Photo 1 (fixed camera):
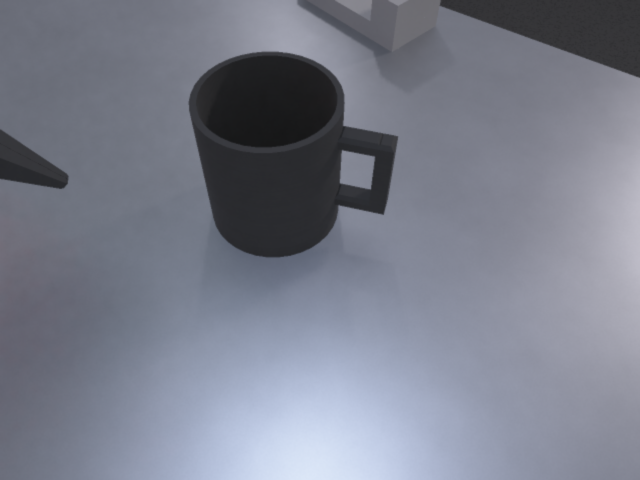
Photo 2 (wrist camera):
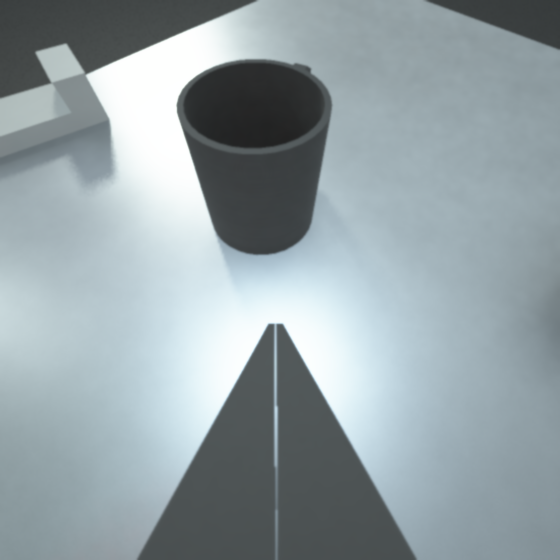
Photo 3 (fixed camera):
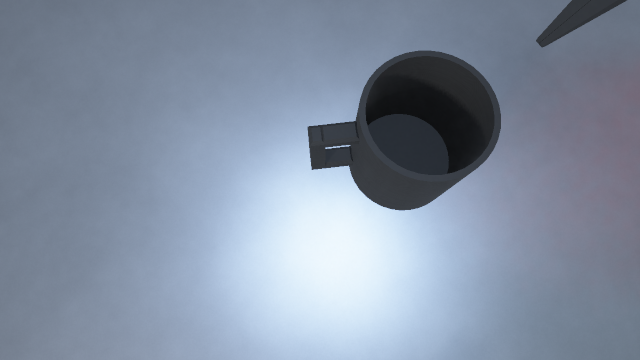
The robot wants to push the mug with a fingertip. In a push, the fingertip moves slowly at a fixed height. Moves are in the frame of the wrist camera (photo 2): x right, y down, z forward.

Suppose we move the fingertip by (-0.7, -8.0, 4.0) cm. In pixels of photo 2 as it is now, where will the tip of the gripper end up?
(264, 172)

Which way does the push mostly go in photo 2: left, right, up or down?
up

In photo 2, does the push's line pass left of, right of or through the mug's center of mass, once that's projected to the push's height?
Through it

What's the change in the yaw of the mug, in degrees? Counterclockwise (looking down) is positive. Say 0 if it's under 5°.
0
